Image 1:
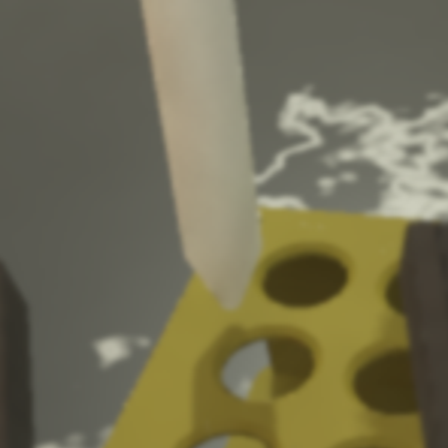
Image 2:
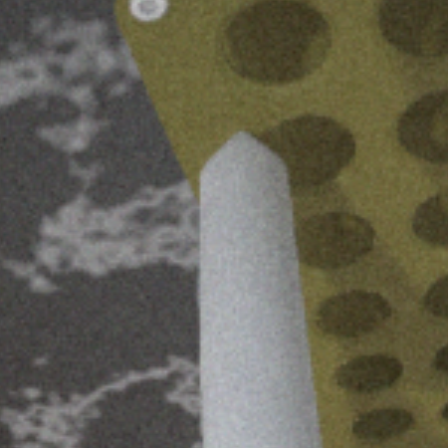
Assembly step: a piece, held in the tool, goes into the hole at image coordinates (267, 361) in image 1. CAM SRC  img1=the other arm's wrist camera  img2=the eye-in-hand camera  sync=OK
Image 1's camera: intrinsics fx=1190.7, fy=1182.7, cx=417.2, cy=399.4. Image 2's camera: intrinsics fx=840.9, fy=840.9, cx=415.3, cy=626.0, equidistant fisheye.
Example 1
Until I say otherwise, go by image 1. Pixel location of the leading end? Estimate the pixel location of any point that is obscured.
(231, 304)
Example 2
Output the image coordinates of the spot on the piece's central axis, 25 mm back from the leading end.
(213, 179)
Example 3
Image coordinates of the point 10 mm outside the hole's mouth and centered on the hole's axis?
(257, 318)
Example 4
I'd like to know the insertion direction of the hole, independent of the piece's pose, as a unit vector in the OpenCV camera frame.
[0.07, 0.69, 0.72]
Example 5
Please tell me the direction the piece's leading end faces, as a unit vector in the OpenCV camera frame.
[0.01, 0.75, 0.66]
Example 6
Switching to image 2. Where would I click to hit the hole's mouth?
(308, 156)
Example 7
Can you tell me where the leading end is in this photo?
(241, 140)
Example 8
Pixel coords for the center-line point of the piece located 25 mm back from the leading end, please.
(246, 235)
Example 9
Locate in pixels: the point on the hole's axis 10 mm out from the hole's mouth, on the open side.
(312, 194)
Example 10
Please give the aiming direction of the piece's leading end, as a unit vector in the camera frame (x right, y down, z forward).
[-0.16, -0.90, 0.39]
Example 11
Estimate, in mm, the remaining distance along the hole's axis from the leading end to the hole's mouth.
4 mm
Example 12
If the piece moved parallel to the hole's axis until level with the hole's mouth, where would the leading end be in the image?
(241, 126)
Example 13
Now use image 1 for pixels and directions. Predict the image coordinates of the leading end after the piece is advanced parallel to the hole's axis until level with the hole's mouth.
(234, 319)
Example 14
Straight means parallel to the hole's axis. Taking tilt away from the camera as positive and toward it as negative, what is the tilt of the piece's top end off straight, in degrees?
+4°
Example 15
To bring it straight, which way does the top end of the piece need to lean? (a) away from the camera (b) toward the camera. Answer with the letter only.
b
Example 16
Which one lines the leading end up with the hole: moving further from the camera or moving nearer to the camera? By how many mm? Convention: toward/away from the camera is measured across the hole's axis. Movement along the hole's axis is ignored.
12 mm nearer
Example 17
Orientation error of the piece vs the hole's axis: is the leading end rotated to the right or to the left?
Left
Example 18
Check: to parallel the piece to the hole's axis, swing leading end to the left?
No
